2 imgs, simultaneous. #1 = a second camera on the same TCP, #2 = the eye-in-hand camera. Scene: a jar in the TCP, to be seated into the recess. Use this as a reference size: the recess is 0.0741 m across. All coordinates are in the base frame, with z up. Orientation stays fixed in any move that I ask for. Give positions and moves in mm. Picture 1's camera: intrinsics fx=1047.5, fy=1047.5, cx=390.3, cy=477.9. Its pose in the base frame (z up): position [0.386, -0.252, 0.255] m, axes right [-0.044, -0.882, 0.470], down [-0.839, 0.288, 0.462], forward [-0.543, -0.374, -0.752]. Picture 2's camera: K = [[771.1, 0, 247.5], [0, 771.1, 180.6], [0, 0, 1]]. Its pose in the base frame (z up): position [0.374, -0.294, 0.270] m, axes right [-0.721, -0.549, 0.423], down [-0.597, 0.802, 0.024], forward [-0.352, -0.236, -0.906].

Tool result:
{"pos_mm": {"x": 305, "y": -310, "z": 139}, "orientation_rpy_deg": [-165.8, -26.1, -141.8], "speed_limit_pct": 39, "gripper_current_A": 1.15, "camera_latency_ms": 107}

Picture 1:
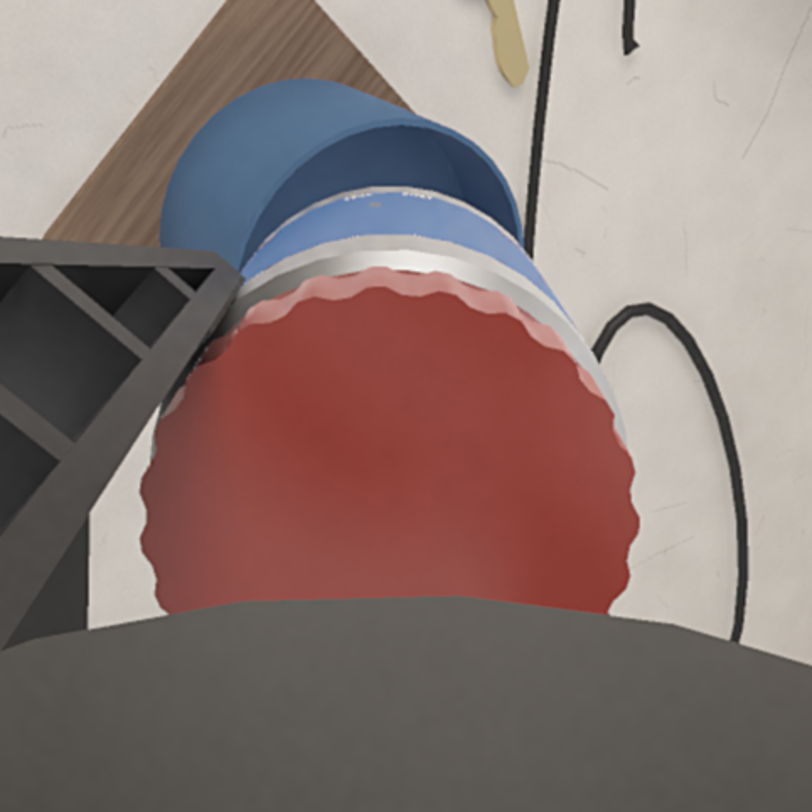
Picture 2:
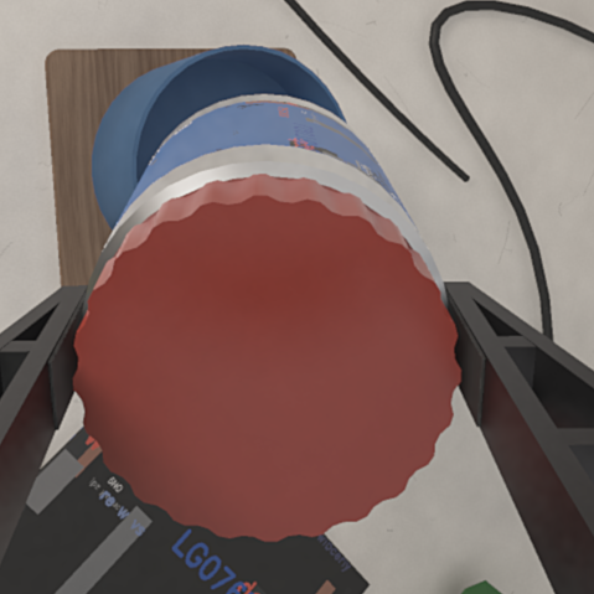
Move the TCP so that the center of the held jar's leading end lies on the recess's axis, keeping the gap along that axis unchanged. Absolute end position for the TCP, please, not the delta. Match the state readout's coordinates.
{"x": 302, "y": -328, "z": 139}
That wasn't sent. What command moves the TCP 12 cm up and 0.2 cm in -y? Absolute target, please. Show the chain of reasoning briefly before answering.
Now at {"x": 305, "y": -310, "z": 139}
Move by {"x": 0, "y": -2, "z": 120}
x: 305 + 0 = 305
y: -310 - 2 = -312
z: 139 + 120 = 259
Answer: {"x": 305, "y": -312, "z": 259}
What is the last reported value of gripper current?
1.15 A
